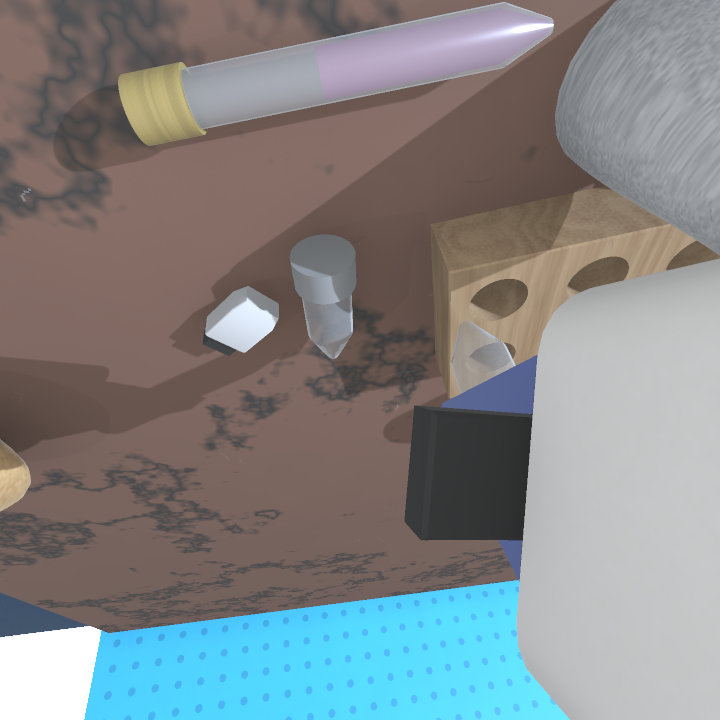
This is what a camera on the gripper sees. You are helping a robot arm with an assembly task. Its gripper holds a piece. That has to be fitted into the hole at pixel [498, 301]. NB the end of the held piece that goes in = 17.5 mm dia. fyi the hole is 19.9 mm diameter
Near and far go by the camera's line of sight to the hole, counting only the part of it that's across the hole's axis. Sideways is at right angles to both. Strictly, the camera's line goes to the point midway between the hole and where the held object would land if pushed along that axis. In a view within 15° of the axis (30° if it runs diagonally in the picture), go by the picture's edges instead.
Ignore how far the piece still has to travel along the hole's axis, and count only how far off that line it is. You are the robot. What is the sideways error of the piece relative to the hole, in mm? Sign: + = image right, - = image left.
-12.6 mm
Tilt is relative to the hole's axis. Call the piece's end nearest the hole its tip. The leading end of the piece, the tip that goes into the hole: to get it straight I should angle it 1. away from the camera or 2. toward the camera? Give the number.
2
